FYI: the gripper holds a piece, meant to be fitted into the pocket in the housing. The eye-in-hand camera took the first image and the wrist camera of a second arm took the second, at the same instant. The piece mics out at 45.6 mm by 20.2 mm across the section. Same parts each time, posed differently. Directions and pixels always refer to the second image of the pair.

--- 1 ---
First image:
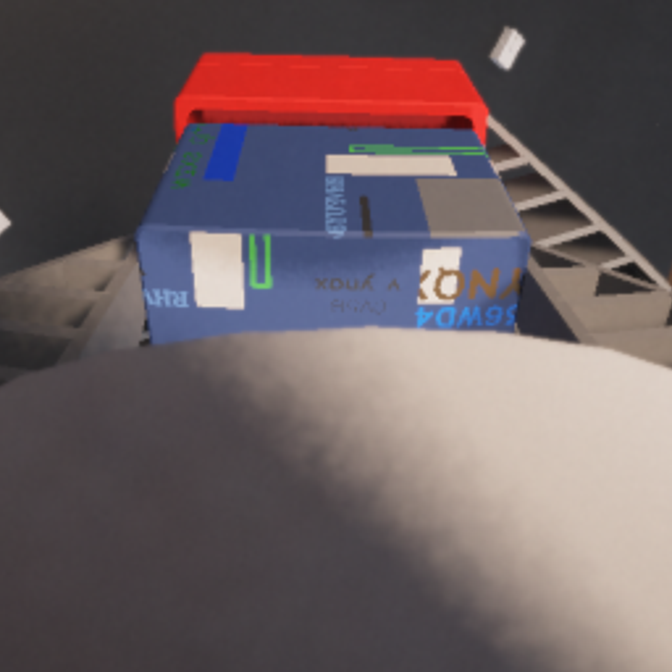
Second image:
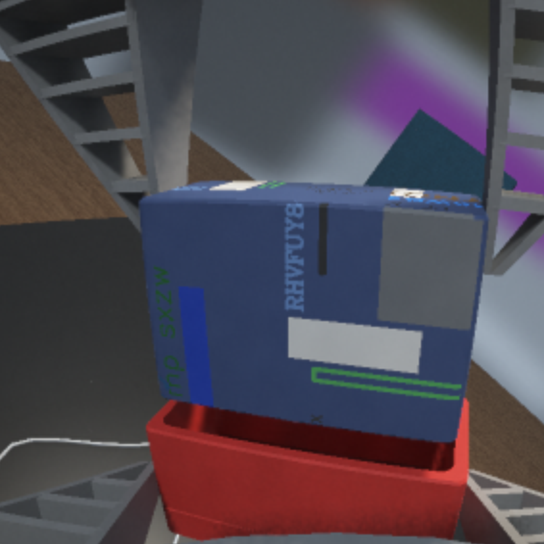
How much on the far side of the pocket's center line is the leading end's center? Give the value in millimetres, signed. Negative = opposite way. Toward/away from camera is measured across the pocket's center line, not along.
0.0

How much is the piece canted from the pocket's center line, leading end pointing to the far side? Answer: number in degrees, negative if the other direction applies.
0

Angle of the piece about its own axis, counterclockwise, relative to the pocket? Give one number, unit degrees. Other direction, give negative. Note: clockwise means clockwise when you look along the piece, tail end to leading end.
0

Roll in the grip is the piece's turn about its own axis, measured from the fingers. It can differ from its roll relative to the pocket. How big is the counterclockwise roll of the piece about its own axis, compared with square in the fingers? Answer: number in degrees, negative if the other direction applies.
0

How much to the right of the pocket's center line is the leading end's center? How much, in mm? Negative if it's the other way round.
0.0

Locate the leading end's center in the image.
x=313, y=389

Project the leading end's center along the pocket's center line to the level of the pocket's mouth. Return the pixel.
x=313, y=413

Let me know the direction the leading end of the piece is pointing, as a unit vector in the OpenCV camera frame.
[-0.02, 0.91, 0.41]

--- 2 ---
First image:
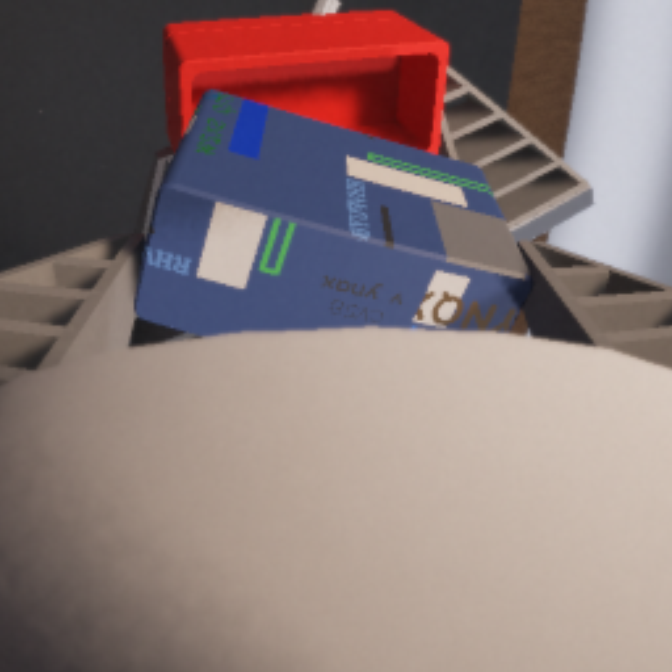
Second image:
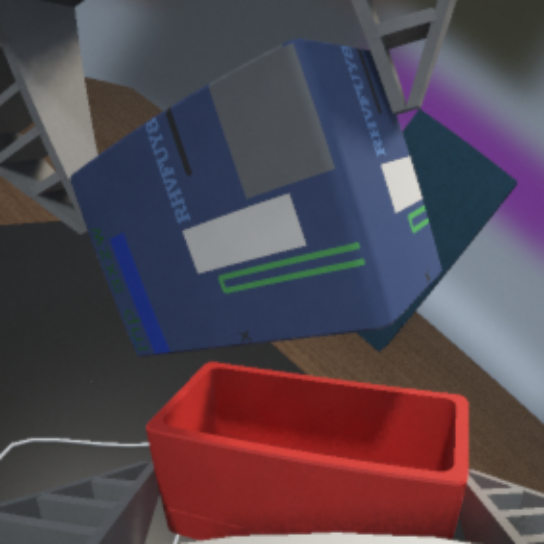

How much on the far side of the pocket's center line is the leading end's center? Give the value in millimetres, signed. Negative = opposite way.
-2.2

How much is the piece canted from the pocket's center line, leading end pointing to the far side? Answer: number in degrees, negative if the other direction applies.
-7

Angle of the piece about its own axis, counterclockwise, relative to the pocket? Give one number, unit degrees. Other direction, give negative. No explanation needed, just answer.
-16

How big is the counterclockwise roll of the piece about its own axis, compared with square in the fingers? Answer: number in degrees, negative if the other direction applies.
-16

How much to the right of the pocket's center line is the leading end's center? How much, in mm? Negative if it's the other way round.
-5.7

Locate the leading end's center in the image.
x=275, y=317

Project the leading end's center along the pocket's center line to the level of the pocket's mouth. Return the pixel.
x=278, y=420

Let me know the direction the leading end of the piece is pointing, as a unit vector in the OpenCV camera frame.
[0.31, 0.90, 0.30]

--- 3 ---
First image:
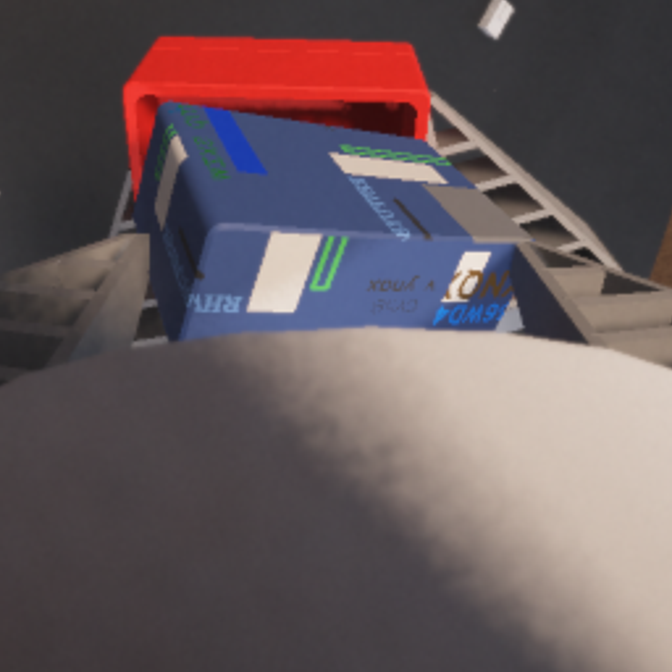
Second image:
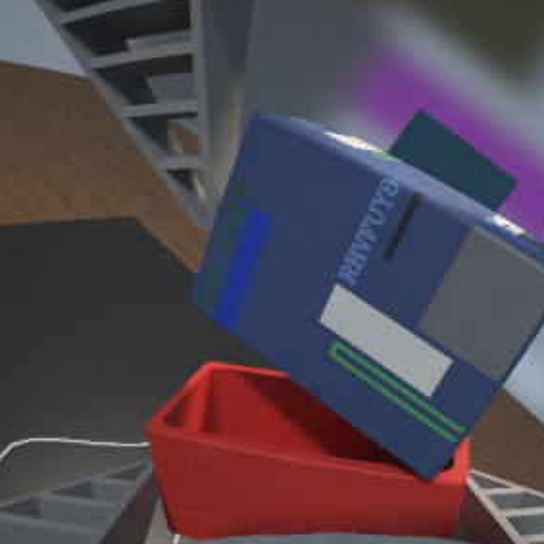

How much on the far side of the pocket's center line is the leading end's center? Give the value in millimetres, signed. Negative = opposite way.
+0.1

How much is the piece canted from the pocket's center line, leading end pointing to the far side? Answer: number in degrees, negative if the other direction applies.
+6

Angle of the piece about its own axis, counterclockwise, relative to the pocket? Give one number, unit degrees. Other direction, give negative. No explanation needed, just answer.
-17

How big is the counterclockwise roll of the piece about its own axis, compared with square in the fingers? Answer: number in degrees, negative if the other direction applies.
-18

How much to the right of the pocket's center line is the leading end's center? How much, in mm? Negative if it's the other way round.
+2.7

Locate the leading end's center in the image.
x=331, y=363

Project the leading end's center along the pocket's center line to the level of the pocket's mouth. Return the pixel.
x=330, y=412

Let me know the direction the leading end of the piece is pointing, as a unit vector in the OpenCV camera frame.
[-0.37, 0.79, 0.48]

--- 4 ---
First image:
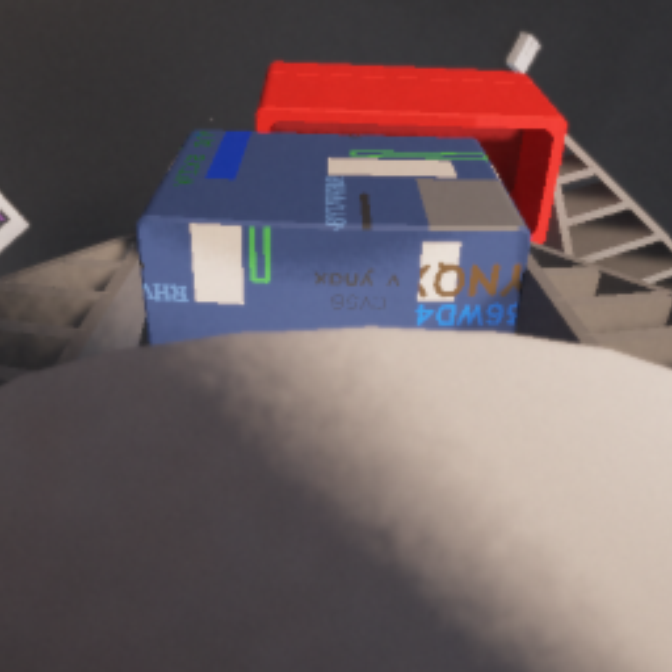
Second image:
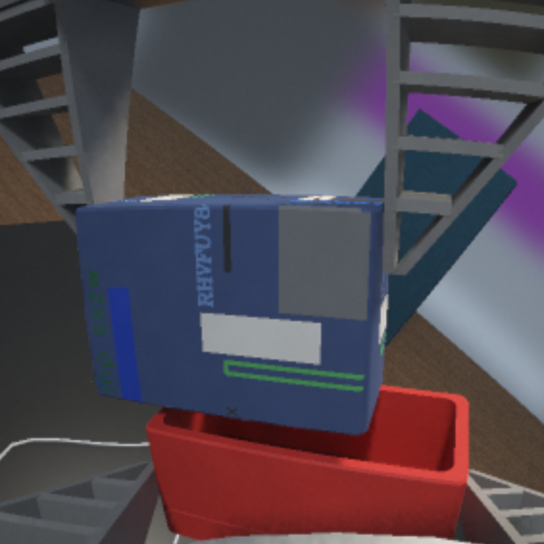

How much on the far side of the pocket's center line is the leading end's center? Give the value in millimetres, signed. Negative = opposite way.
+3.8

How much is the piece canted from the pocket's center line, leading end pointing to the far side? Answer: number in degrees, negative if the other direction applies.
-4

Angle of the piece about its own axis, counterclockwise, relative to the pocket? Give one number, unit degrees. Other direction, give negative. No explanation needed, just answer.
+1

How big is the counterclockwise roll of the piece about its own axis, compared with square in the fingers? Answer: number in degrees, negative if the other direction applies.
0

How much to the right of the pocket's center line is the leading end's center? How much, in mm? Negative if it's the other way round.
-12.2

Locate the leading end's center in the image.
x=238, y=388

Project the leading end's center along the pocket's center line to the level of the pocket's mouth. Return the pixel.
x=239, y=403

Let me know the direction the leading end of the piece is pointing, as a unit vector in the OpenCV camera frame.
[-0.02, 0.94, 0.35]

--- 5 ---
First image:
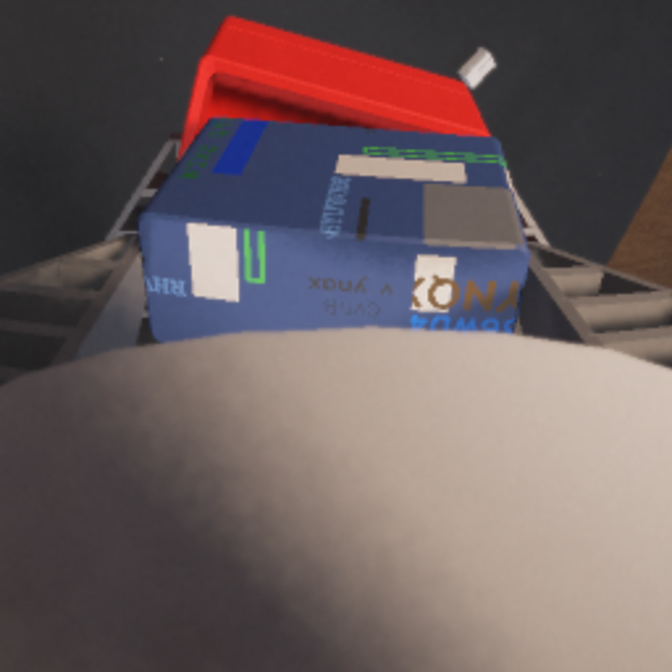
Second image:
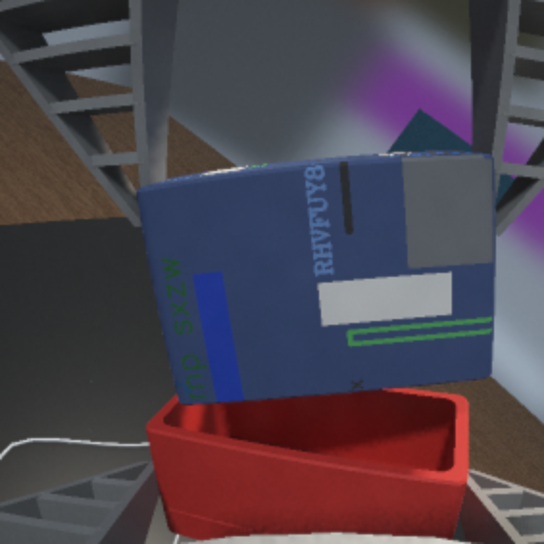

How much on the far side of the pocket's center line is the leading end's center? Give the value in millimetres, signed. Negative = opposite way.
+0.6

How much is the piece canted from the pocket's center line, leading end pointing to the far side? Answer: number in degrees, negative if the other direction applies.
-2

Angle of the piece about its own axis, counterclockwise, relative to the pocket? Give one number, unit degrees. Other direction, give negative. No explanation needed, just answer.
+15

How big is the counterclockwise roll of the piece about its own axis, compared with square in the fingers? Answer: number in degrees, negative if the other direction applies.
0

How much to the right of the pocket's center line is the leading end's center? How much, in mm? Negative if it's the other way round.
+3.0

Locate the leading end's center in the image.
x=333, y=364

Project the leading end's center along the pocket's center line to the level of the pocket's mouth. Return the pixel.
x=331, y=411

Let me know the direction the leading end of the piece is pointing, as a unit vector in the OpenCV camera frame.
[0.09, 0.92, 0.38]
